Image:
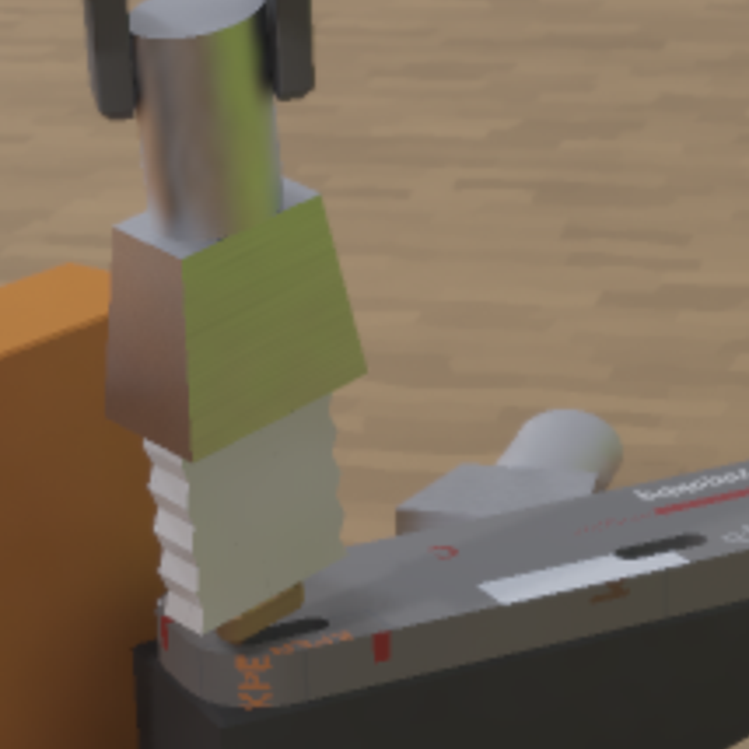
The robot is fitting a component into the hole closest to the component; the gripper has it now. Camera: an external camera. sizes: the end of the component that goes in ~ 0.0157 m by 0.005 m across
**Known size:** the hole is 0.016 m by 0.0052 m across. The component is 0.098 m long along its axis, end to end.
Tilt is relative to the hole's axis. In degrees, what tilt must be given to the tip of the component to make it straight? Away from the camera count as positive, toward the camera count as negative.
-10°

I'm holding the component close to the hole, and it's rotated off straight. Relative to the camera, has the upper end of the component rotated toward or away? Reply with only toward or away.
toward

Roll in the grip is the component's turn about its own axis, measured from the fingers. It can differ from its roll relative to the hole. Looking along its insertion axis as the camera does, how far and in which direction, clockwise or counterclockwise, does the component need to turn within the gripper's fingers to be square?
It needs to turn 31° clockwise in the fingers.

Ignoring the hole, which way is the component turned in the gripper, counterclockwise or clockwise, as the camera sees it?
It's turned counterclockwise in the gripper.

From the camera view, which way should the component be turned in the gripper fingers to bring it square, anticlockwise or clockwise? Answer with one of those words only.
clockwise

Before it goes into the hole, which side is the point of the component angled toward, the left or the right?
It's angled toward the right.

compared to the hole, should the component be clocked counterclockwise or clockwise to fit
clockwise

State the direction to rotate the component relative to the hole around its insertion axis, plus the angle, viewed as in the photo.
clockwise, 16°

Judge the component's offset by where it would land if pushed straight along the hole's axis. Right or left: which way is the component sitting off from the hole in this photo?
left
